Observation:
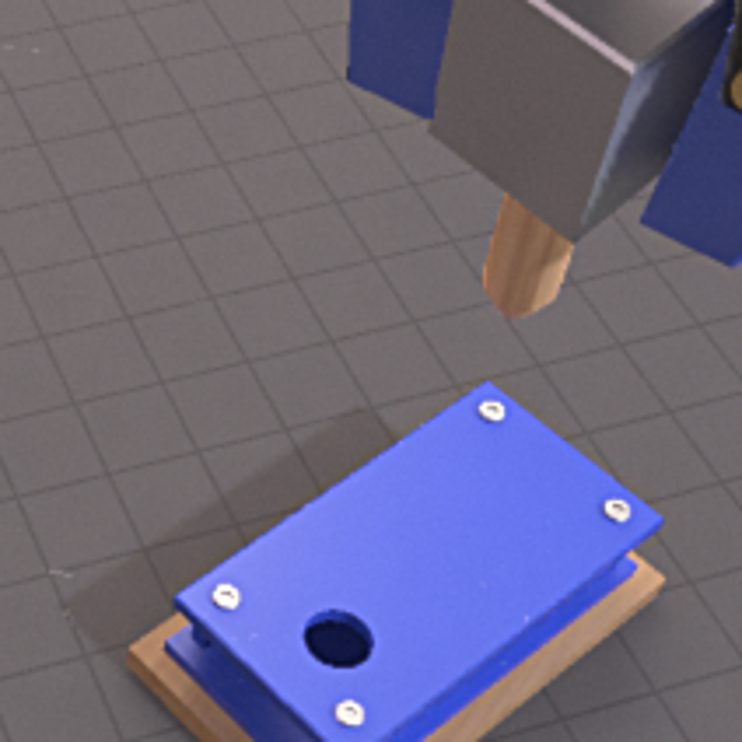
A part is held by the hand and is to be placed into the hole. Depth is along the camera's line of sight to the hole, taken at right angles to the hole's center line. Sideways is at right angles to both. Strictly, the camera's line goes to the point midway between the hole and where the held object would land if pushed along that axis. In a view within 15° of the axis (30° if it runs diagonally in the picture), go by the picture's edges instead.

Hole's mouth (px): [338, 639]
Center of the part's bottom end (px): [512, 305]
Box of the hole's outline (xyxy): [303, 609, 373, 669]
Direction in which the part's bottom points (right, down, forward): [0.12, 0.44, 0.89]
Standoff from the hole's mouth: 71 mm
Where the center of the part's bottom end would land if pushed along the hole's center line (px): [383, 635]
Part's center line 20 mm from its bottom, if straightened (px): [563, 174]
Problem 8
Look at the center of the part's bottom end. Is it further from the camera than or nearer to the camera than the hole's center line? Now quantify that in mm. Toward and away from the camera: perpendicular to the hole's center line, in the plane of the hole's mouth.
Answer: Further, 3 mm
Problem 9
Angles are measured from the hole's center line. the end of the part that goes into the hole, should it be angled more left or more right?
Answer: left
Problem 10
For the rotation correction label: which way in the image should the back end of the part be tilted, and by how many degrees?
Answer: Right, 2°
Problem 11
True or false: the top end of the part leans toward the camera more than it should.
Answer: True
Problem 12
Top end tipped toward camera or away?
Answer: toward
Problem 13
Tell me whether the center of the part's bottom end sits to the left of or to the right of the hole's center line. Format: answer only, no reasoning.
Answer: Right
